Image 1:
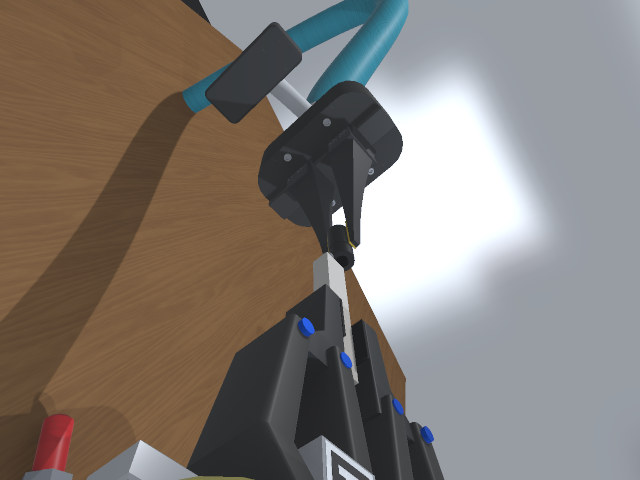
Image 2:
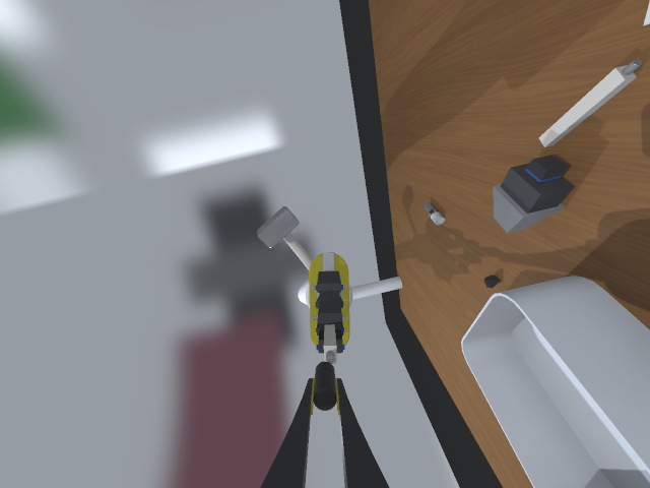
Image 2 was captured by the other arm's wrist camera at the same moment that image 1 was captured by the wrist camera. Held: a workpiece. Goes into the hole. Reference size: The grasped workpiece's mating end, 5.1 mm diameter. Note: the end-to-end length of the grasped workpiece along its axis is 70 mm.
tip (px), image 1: [327, 257]
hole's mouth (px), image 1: [342, 261]
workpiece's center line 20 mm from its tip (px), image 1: [329, 284]
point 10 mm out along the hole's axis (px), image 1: [344, 274]
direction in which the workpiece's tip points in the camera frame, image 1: [-0.03, -0.48, 0.88]
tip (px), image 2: [330, 359]
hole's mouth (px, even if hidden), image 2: [325, 370]
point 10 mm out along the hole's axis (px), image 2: [325, 361]
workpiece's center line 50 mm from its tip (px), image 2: [329, 328]
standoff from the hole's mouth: 0 mm
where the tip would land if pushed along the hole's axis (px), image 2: [330, 360]
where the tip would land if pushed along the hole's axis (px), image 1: [327, 256]

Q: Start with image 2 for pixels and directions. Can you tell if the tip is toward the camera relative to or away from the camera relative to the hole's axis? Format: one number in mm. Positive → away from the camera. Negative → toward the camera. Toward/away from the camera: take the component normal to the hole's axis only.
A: -6

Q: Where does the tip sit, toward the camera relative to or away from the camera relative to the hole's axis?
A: toward

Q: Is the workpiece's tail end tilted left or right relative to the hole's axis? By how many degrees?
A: right, 1°

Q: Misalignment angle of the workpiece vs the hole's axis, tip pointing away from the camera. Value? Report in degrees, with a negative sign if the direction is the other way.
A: 0
